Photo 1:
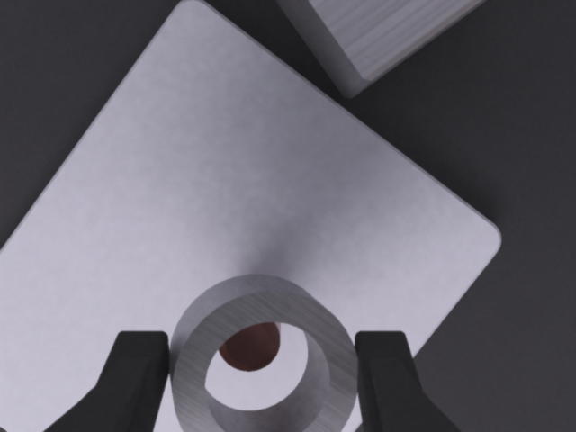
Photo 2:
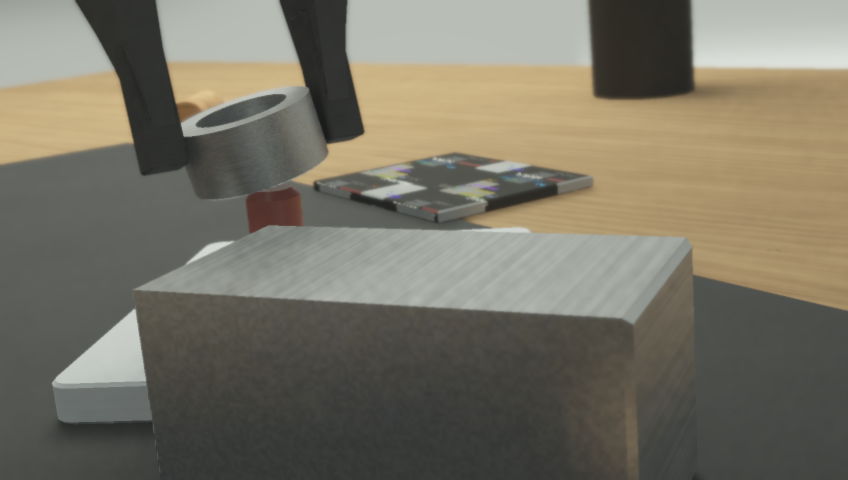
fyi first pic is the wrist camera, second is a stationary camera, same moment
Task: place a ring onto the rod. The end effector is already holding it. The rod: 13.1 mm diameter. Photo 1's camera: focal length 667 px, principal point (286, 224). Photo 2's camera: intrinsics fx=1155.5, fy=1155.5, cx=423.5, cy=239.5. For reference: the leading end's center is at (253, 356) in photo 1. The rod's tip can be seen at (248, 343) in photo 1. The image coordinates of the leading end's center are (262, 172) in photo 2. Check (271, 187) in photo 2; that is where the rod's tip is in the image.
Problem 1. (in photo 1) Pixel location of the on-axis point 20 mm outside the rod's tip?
(241, 375)

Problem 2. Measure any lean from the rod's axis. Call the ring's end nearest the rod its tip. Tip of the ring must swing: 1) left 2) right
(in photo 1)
2

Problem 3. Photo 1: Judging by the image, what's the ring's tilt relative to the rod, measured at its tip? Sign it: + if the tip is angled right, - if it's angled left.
-12°

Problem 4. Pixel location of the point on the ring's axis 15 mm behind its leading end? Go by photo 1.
(268, 382)

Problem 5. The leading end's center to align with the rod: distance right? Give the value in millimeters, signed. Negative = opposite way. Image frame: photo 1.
-1.5

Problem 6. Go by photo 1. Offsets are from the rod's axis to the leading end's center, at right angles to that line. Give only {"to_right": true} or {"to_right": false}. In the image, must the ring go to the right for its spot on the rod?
{"to_right": false}

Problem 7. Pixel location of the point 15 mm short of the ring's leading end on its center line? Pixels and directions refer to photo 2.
(241, 113)

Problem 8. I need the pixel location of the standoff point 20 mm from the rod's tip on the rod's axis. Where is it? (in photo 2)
(262, 103)

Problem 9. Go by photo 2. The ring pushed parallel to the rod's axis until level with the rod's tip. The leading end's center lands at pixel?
(264, 187)

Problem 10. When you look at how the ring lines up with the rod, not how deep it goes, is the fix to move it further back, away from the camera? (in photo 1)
No

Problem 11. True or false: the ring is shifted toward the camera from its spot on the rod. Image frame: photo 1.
False

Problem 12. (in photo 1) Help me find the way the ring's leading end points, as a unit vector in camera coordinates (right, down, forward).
[-0.22, -0.11, 0.97]

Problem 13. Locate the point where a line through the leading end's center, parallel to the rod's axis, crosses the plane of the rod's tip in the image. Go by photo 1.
(254, 351)

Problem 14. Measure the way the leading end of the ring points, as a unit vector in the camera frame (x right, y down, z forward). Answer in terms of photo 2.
[0.27, 0.90, 0.33]

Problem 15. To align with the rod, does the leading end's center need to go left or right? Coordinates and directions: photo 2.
Right
